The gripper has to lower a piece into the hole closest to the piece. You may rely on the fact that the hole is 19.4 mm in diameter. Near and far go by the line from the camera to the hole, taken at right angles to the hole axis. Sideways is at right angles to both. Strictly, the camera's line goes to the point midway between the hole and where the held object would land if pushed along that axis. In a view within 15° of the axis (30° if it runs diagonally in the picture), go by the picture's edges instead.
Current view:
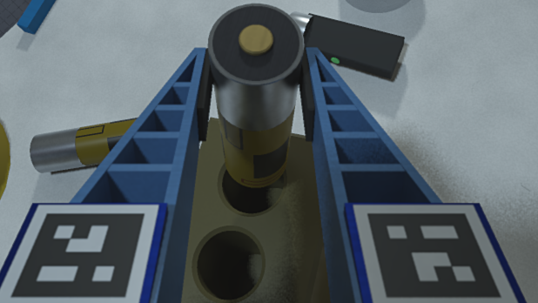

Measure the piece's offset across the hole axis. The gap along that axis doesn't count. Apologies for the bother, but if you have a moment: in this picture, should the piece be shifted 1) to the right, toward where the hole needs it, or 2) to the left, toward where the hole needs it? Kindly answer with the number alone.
2

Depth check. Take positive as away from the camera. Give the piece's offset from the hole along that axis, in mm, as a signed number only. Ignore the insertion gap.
+1.7

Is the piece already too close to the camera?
No

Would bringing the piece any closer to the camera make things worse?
No

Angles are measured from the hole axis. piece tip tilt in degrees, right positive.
-9

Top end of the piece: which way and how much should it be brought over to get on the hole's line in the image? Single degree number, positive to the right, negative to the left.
-9°

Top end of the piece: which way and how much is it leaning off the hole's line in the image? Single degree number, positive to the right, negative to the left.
9°
